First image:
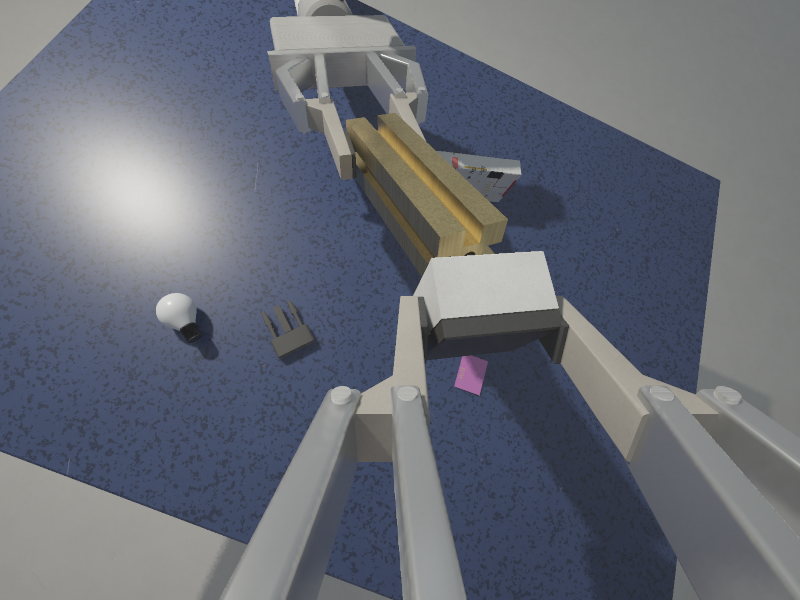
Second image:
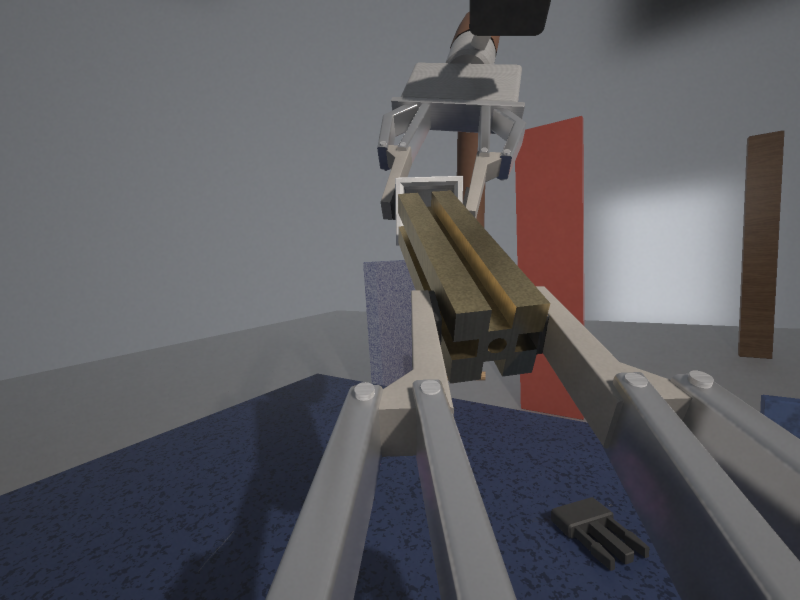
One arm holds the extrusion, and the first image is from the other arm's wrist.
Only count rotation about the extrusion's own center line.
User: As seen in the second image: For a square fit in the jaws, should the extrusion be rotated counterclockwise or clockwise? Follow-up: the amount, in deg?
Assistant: Counterclockwise, 1°

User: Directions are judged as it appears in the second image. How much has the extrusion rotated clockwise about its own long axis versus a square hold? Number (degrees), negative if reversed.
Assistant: 1
